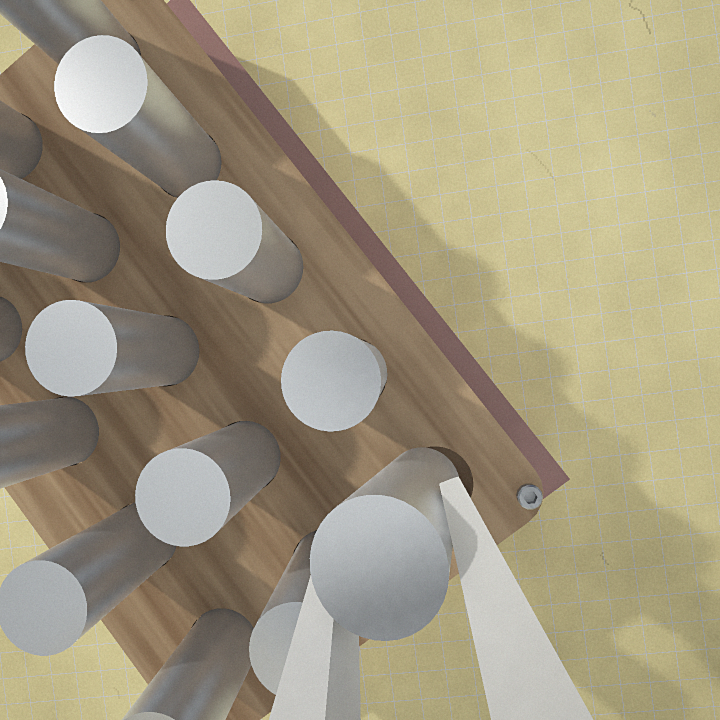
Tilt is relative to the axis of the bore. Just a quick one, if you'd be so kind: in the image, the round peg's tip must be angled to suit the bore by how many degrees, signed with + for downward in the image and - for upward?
-5°
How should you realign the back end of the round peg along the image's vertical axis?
Tilt it down
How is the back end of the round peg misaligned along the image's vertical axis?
Tilted up
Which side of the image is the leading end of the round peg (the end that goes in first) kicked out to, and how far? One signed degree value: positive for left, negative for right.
-8°
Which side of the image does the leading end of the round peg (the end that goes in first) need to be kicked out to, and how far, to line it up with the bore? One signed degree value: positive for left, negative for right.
8°
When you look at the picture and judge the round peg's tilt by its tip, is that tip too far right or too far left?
The tip is too far right.
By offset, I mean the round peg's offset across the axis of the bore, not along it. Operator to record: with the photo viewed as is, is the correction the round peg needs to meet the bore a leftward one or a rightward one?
Rightward
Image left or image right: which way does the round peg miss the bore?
Image left
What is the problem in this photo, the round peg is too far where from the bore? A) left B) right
A
